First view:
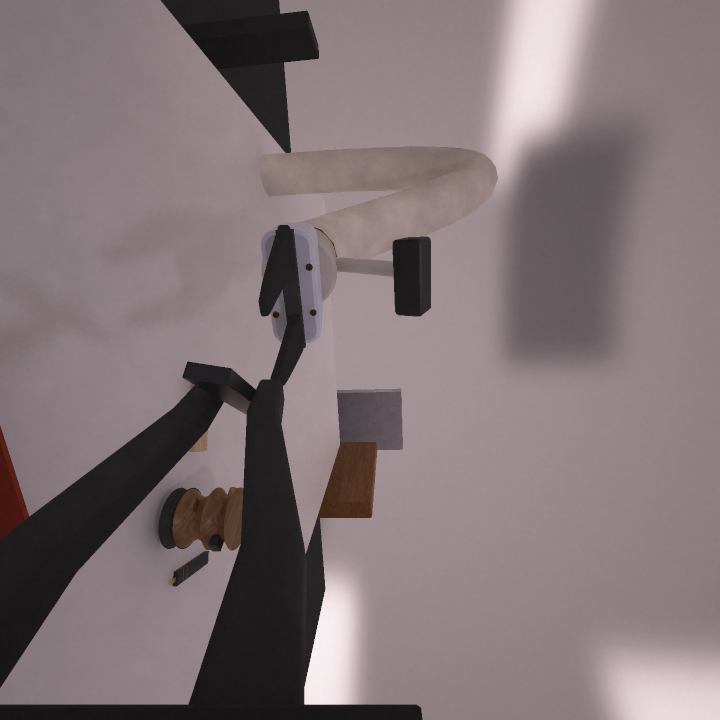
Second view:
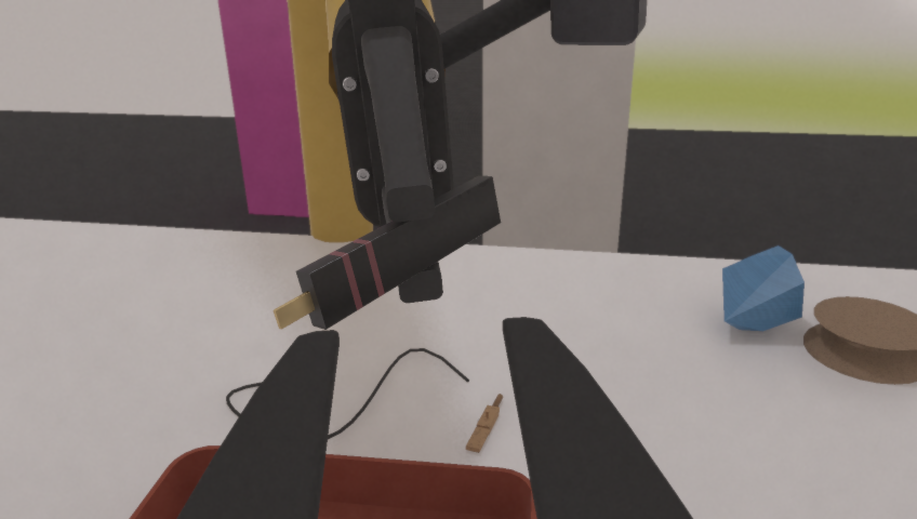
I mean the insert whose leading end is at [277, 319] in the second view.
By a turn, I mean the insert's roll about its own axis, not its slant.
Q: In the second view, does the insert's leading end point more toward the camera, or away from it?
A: toward

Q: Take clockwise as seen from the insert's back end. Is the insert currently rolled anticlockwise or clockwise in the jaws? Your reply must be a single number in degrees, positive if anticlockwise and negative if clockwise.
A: -9.1

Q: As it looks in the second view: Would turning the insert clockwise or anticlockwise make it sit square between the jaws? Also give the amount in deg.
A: 9.1° clockwise

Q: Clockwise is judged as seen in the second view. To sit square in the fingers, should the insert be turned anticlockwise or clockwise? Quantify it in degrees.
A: 9.1° clockwise
